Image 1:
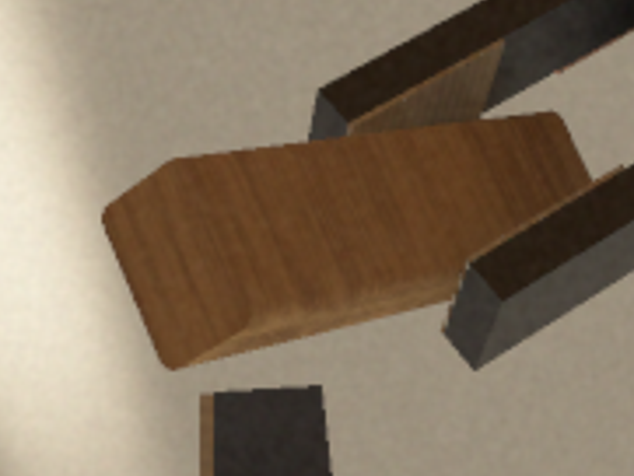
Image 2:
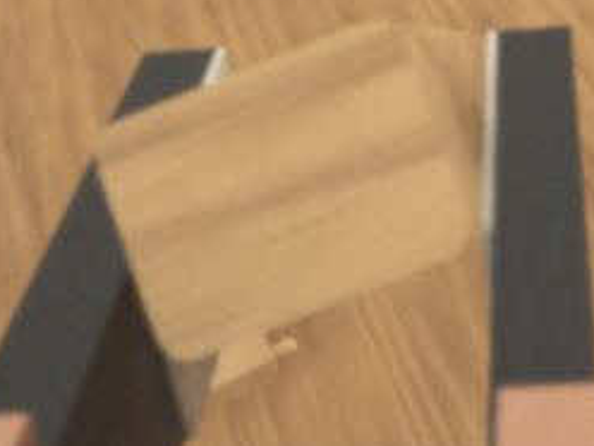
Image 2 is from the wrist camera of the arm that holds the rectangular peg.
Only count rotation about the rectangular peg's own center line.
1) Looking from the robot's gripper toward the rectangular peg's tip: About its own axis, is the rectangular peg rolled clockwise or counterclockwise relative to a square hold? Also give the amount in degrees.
counterclockwise, 18°

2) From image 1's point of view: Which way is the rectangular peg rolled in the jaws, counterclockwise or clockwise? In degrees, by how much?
clockwise, 18°
